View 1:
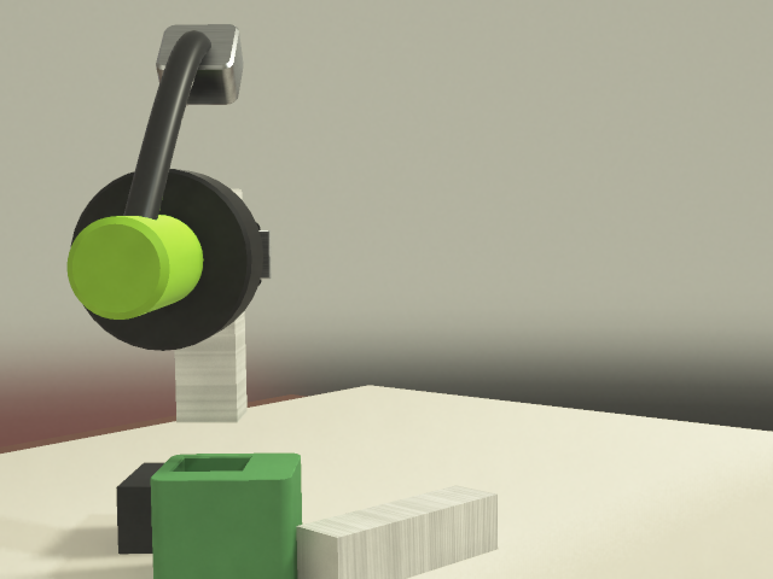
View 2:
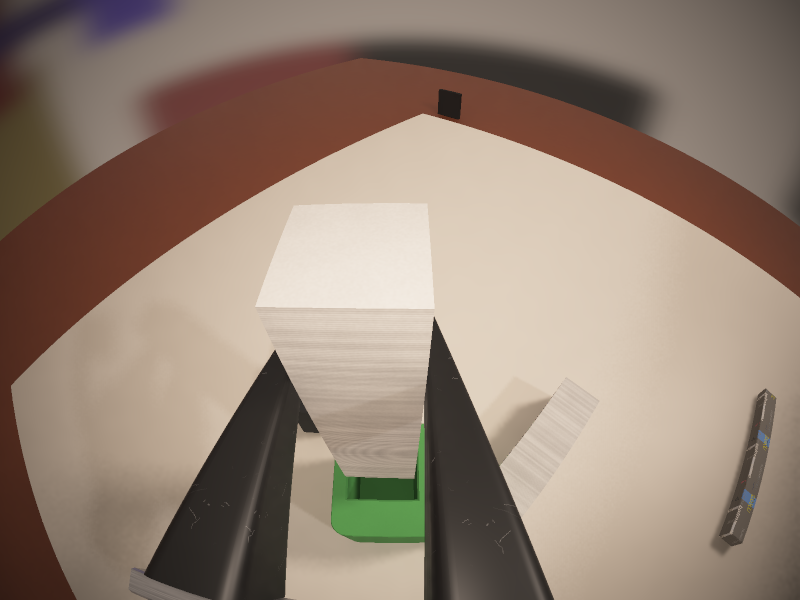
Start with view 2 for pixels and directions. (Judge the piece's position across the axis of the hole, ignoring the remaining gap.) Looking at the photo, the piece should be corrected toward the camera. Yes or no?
Yes

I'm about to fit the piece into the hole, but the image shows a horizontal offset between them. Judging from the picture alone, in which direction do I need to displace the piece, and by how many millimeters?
Left, 1.1 mm.

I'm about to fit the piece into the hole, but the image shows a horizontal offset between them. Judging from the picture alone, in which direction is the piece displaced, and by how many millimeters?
Right, 1.1 mm.
